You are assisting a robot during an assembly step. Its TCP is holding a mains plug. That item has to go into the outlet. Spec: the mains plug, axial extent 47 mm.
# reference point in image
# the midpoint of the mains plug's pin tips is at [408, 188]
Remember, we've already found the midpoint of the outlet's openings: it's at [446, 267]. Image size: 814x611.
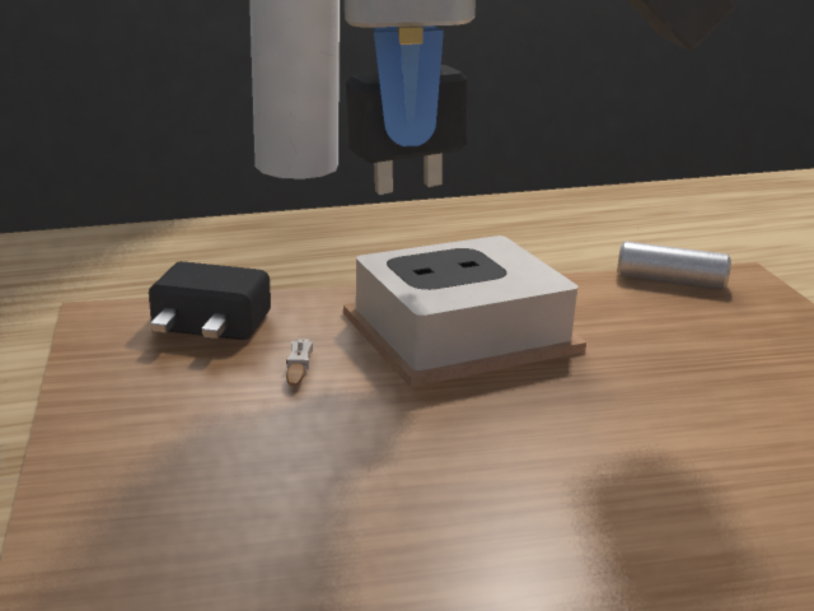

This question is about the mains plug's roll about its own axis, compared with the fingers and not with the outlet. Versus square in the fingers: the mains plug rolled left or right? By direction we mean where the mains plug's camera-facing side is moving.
Right

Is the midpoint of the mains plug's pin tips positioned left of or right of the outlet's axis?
Left

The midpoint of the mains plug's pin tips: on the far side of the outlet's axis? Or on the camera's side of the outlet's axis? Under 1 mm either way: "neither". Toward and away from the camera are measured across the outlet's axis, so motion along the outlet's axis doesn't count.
Camera's side

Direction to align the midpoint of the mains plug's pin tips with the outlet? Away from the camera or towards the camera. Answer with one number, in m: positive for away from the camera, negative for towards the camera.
0.005
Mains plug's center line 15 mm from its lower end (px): [408, 153]
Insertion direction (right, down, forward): [-0.03, 0.90, 0.43]
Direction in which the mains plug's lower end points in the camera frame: [0.02, 0.90, 0.43]
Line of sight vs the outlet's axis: 67.2°
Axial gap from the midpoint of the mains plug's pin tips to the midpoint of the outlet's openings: 0.037 m
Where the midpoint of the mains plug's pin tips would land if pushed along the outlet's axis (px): [406, 270]
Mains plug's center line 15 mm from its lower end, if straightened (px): [410, 153]
